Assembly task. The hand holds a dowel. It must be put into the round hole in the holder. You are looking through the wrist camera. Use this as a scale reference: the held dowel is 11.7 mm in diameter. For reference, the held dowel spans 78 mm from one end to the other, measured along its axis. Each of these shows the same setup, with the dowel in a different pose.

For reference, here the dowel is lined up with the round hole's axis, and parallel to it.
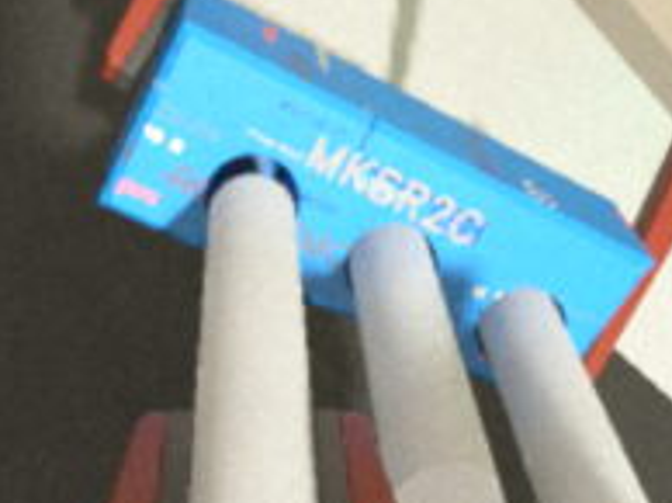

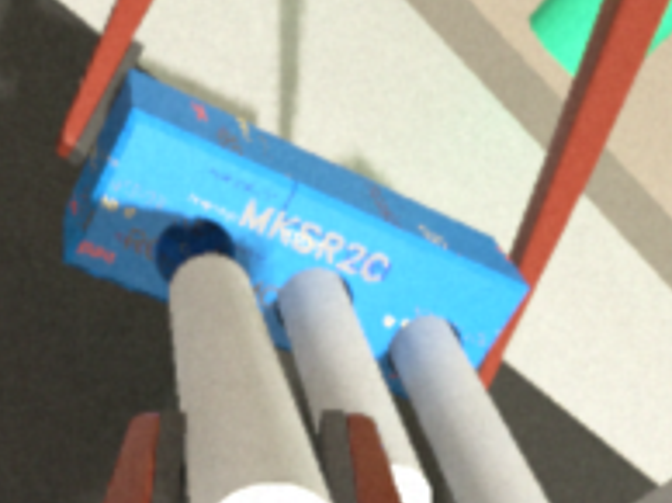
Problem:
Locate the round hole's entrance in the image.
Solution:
(195, 254)

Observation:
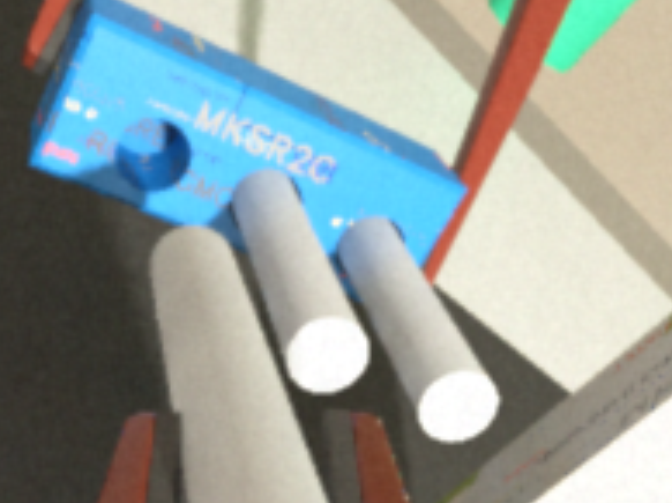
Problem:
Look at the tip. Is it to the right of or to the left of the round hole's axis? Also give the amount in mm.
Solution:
2.2 mm right
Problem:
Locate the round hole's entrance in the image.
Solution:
(153, 155)

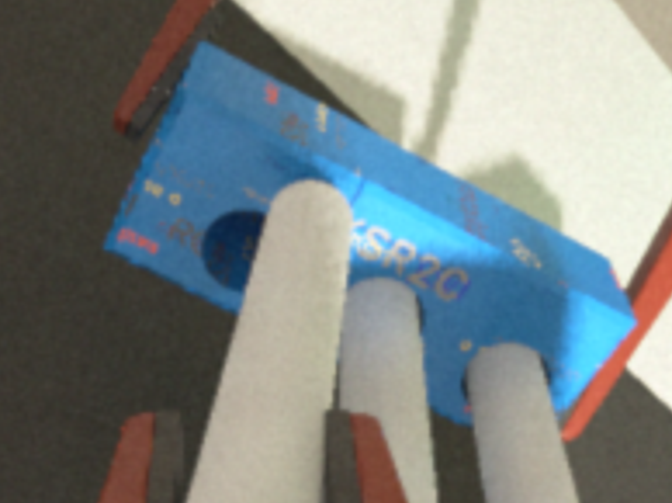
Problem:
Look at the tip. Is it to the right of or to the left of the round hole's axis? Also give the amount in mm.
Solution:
8.5 mm right
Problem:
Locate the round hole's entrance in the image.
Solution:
(246, 252)

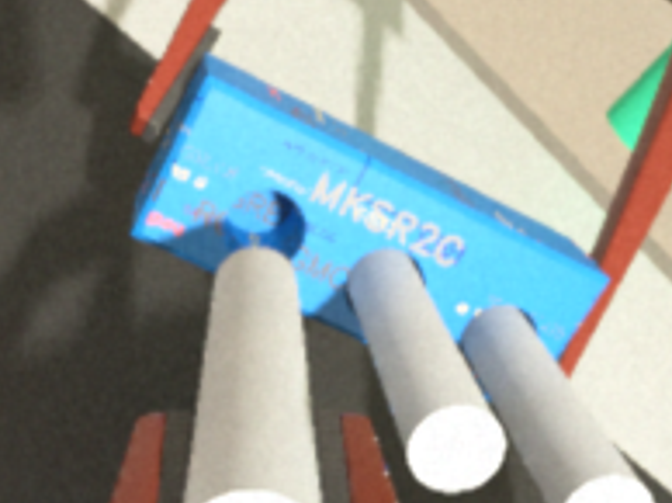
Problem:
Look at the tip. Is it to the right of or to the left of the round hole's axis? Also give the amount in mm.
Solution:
2.8 mm left
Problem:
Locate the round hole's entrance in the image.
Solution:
(264, 229)

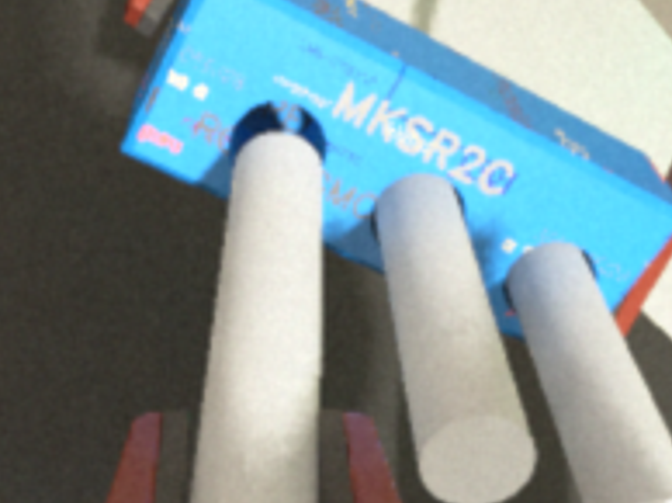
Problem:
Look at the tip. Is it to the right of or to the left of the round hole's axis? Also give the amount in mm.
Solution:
0.0 mm
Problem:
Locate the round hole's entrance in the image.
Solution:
(277, 148)

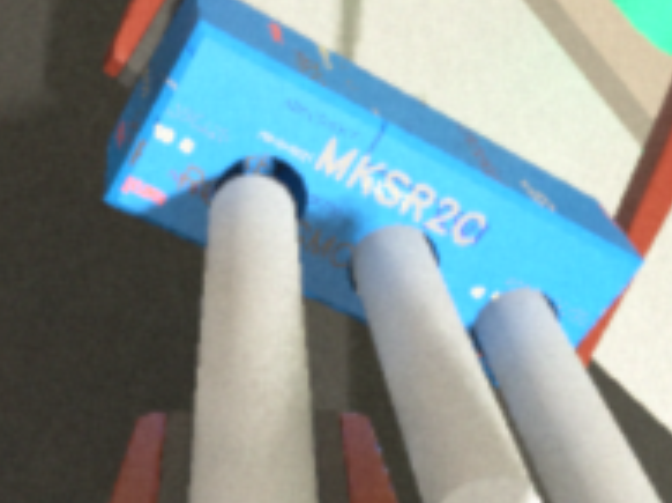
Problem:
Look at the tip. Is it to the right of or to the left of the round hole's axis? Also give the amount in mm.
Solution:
1.4 mm left
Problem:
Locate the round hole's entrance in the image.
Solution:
(259, 200)

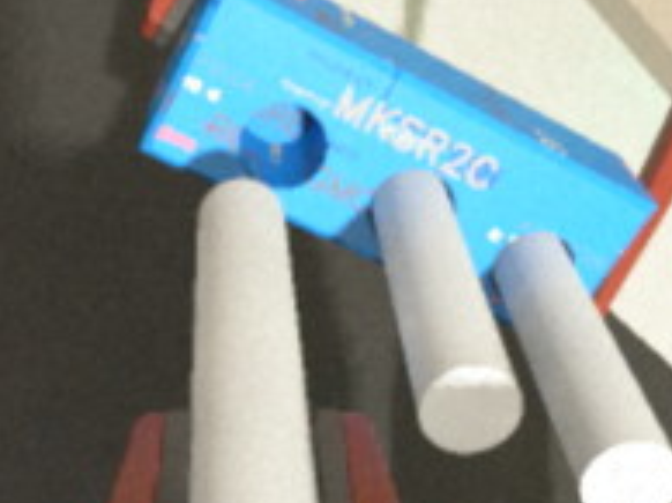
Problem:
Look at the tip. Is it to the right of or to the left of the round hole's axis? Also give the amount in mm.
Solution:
6.3 mm left
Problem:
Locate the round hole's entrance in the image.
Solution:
(283, 146)
